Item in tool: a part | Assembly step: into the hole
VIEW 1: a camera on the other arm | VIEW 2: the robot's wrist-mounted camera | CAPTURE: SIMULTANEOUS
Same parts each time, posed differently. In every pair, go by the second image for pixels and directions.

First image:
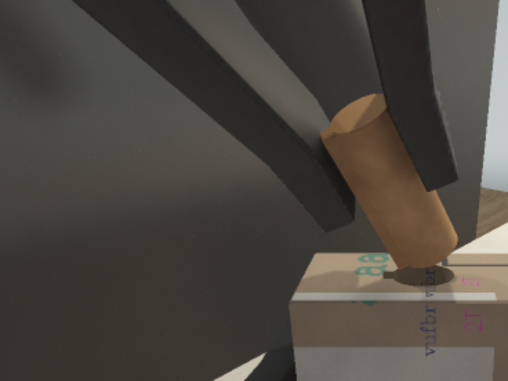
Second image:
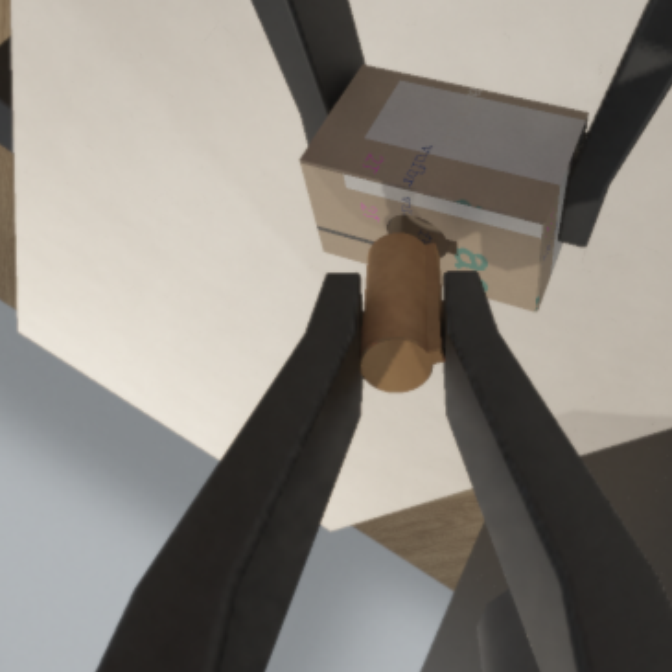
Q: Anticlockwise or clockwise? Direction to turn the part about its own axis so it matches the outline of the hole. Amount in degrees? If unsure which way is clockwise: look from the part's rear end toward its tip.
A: 16° clockwise
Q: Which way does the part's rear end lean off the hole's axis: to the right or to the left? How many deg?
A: 14° right
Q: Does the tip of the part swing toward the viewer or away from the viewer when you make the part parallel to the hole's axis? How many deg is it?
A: 27° toward
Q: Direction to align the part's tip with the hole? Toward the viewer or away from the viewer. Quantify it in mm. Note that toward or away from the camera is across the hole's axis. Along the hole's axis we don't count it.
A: 0.7 mm toward

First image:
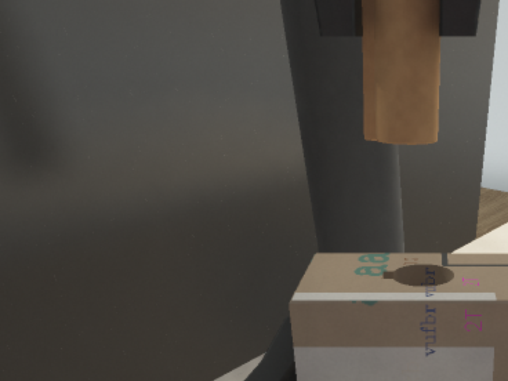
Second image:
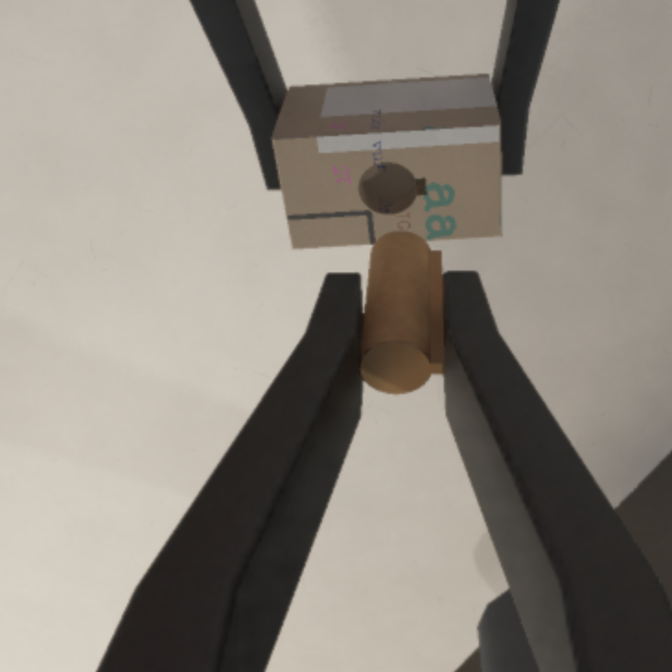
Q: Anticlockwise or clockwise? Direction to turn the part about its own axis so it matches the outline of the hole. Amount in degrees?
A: 4° anticlockwise
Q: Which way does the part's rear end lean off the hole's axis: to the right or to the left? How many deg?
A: 1° left
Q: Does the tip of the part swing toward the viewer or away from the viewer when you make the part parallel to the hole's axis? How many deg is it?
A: 2° away

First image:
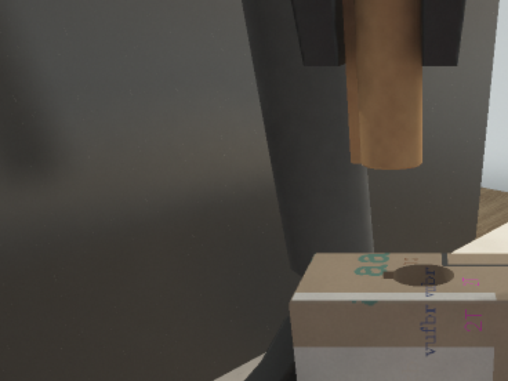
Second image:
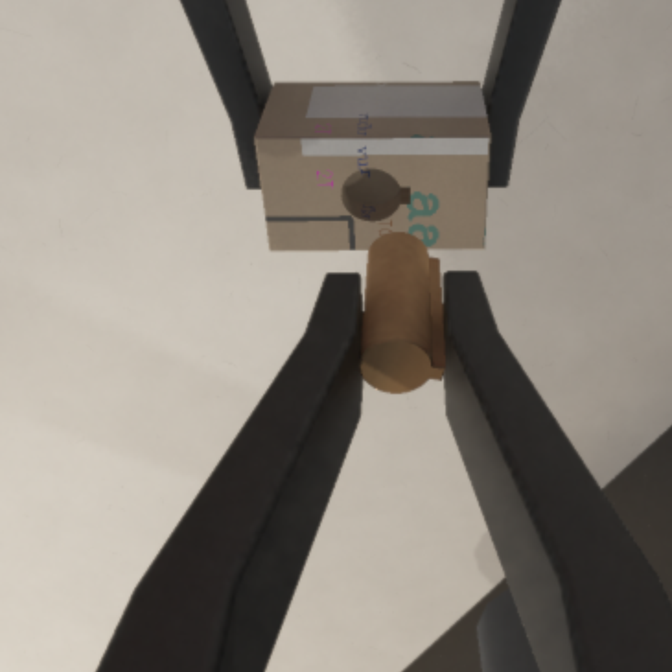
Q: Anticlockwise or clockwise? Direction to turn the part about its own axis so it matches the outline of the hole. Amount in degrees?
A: 13° anticlockwise
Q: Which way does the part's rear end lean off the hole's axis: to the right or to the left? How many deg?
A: 0°
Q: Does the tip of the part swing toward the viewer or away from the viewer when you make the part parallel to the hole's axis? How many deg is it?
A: 0°
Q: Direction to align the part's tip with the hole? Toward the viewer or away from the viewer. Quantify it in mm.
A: 0.4 mm toward

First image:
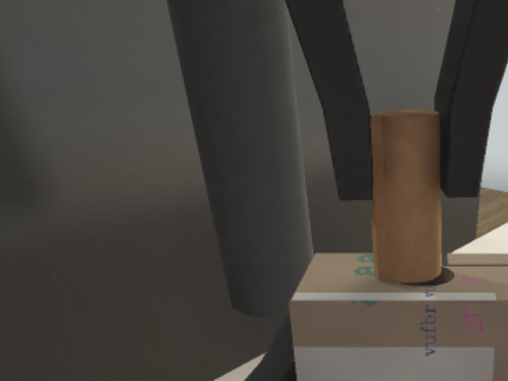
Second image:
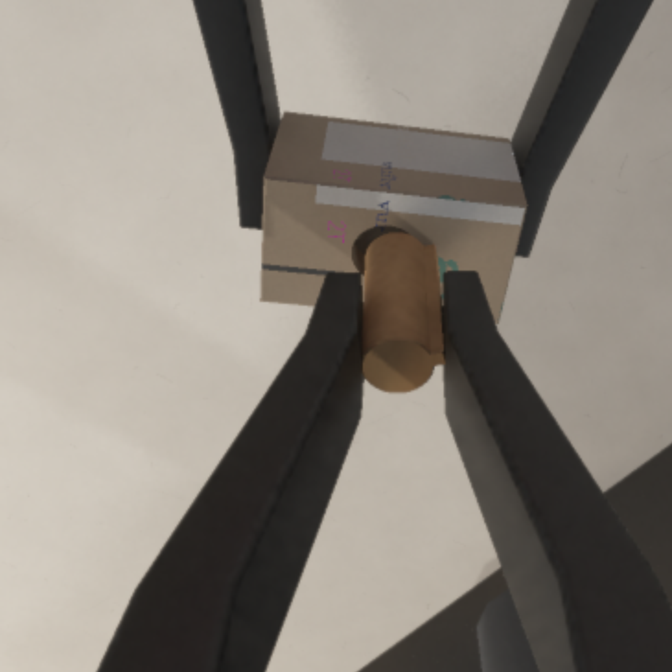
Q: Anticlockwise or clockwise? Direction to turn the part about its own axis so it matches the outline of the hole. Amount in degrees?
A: 20° clockwise
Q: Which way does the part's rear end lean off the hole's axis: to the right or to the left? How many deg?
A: 1° right
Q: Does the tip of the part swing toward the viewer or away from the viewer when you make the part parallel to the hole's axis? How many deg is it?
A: 0°
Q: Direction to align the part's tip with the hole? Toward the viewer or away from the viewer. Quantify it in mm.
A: 0.6 mm toward

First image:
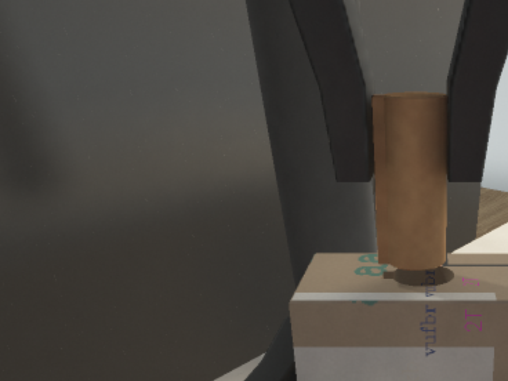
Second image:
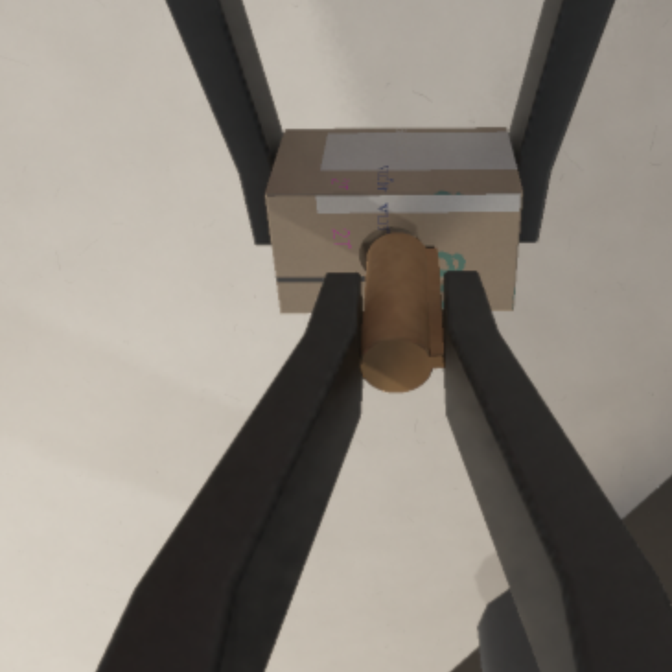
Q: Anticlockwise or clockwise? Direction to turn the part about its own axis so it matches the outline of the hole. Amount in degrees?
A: 7° clockwise
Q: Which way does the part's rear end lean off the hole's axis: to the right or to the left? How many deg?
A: 0°
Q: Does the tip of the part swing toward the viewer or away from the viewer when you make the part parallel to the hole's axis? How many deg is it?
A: 0°
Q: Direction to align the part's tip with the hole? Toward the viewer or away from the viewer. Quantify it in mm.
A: 1.8 mm away

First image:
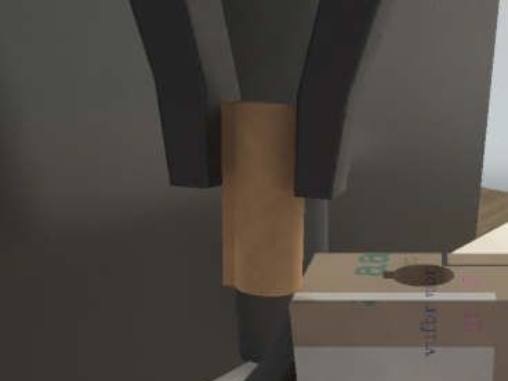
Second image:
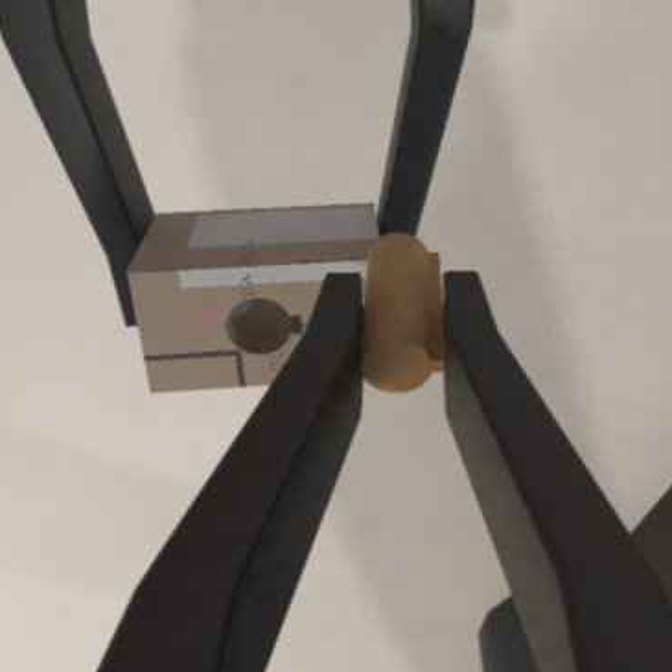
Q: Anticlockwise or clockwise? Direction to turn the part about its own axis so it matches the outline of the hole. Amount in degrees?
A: 0°
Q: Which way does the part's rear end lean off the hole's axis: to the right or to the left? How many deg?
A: 5° left
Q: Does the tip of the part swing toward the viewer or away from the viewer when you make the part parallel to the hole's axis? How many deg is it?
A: 8° away
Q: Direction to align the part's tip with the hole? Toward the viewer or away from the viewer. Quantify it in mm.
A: 17.6 mm away
